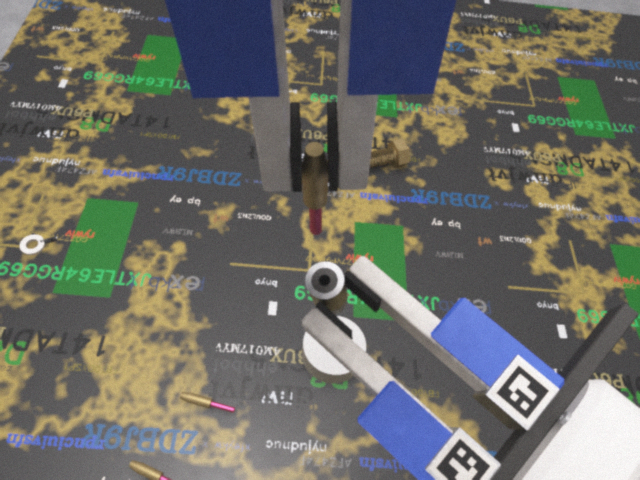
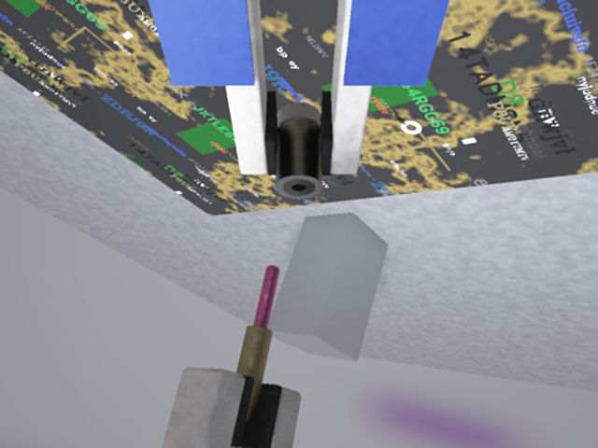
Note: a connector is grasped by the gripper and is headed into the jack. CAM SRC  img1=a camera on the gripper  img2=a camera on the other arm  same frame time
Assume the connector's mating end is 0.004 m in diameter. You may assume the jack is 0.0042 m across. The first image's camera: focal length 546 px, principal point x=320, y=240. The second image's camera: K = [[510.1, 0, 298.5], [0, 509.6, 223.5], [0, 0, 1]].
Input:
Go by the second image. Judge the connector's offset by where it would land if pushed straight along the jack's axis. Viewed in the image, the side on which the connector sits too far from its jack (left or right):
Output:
Left
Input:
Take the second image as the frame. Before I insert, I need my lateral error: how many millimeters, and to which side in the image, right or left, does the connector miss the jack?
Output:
6.9 mm, left
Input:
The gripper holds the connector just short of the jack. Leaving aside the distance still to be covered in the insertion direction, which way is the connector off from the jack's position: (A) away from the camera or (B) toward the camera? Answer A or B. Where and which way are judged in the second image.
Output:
A
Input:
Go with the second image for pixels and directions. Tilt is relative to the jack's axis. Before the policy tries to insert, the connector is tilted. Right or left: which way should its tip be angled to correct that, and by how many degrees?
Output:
Left, 11 degrees
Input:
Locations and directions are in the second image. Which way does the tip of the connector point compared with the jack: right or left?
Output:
Right
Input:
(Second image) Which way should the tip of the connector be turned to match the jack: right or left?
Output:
Left
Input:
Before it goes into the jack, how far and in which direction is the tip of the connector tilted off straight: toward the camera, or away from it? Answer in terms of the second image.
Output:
3° toward the camera
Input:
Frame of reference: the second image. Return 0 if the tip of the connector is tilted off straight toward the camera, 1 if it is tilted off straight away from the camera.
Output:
0
